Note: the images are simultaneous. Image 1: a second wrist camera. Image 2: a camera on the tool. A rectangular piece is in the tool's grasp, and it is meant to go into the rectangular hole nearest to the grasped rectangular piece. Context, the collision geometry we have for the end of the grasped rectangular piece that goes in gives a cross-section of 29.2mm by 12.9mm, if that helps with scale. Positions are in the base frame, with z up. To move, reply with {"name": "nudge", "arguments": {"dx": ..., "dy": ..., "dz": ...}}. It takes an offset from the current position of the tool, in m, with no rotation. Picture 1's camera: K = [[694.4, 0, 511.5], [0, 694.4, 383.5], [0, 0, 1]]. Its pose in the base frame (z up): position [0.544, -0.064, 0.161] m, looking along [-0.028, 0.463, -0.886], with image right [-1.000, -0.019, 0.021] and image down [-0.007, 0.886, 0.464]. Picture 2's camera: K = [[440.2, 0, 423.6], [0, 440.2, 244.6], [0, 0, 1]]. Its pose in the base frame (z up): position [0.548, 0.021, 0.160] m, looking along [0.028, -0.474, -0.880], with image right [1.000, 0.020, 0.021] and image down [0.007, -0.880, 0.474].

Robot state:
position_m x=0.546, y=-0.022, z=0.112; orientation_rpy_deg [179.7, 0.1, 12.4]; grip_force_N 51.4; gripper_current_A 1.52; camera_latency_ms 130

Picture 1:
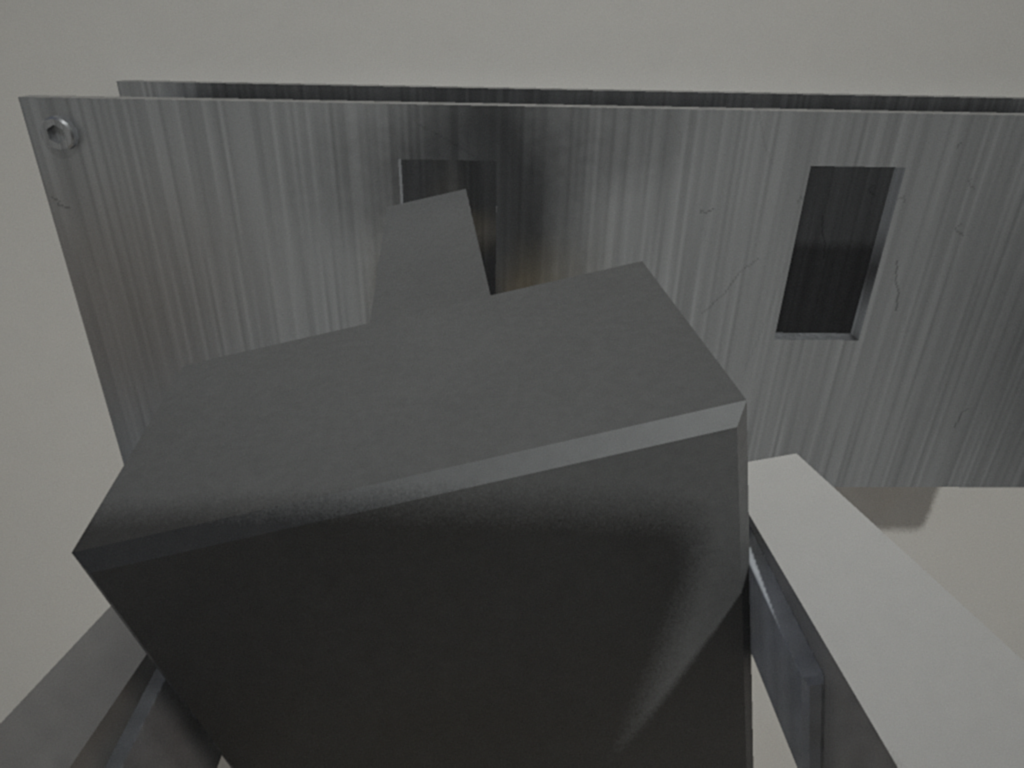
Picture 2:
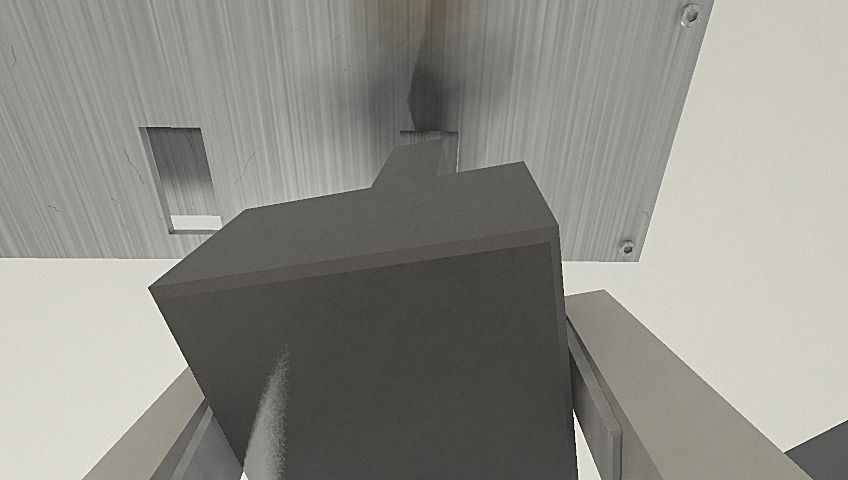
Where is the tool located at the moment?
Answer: x=0.546, y=-0.022, z=0.112

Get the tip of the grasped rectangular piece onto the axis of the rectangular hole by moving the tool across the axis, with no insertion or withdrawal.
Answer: {"name": "nudge", "arguments": {"dx": 0.000, "dy": -0.001, "dz": 0.000}}
